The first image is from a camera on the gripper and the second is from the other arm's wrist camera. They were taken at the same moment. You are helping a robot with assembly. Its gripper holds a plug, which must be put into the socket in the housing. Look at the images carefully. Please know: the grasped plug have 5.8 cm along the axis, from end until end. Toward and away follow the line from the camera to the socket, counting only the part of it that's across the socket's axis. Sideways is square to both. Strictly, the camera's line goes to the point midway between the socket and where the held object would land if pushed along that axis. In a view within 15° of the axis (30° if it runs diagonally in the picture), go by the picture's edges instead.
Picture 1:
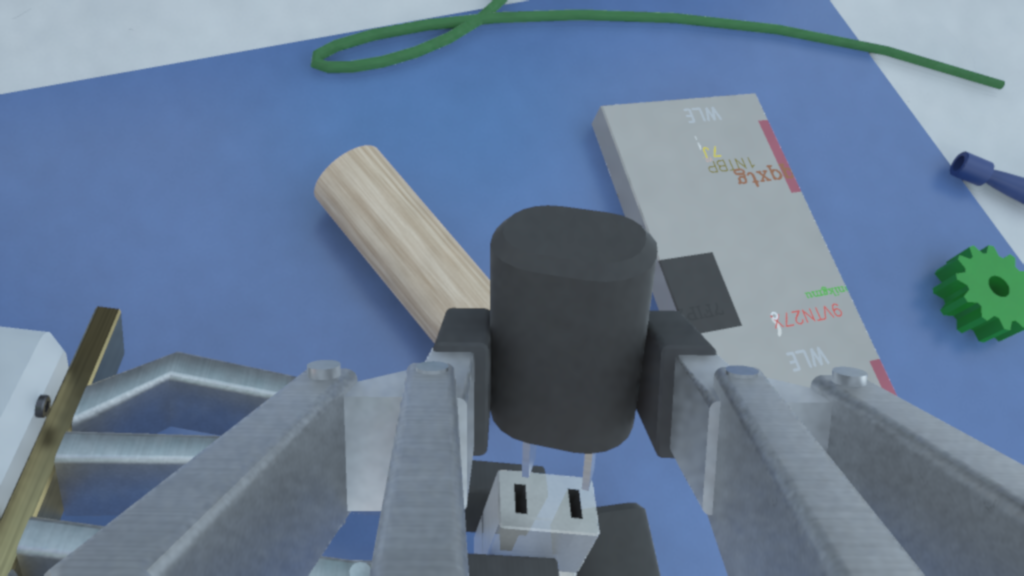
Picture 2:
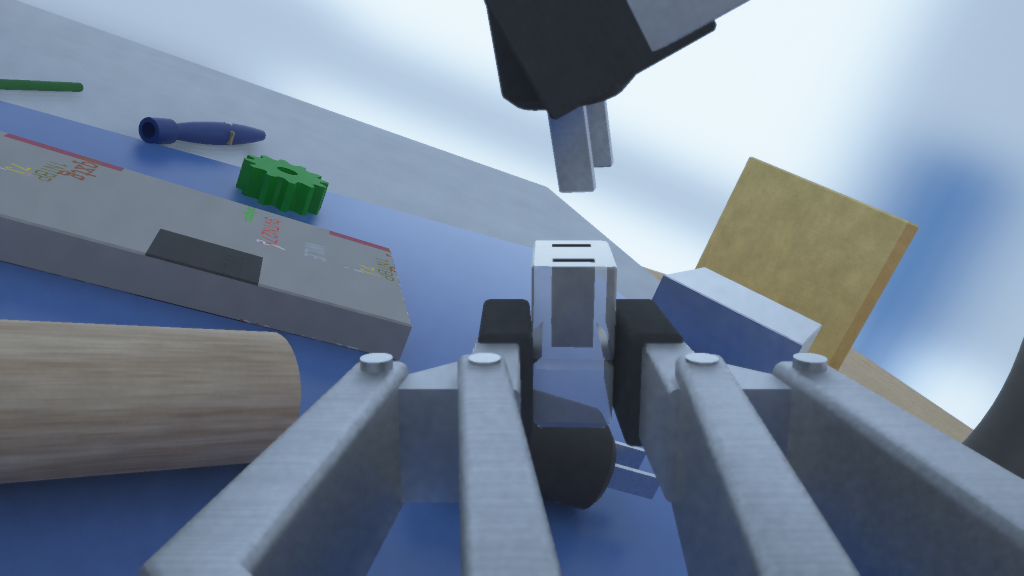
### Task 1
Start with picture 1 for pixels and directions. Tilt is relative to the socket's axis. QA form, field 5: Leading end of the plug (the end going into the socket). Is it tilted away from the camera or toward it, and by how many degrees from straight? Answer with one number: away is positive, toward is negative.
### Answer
-4°
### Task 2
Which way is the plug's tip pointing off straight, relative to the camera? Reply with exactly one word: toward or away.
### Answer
toward
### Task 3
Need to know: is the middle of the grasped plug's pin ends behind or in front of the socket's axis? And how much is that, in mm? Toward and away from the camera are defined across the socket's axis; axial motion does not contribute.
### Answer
2.9 mm in front
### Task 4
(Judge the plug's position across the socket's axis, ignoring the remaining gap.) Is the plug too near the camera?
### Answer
Yes
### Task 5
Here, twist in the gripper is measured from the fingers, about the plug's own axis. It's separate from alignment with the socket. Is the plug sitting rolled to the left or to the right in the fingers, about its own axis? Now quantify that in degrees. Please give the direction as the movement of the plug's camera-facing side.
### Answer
15° left
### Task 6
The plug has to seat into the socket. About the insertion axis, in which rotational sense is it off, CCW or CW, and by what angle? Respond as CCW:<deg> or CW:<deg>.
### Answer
CW:19
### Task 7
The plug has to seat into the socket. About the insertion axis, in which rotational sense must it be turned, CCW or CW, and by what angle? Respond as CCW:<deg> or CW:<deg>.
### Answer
CCW:19
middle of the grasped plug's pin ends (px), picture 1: (558, 474)
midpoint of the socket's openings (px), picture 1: (548, 501)
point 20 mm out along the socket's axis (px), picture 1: (572, 448)
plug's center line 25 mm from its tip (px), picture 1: (564, 382)
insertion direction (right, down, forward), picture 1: [-0.22, 0.73, 0.65]
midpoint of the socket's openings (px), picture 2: (572, 252)
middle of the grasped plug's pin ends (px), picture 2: (587, 178)
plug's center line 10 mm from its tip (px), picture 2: (580, 124)
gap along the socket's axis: 14.0 mm
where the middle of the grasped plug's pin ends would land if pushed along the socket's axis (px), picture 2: (585, 254)
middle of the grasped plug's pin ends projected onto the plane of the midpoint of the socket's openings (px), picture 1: (541, 510)
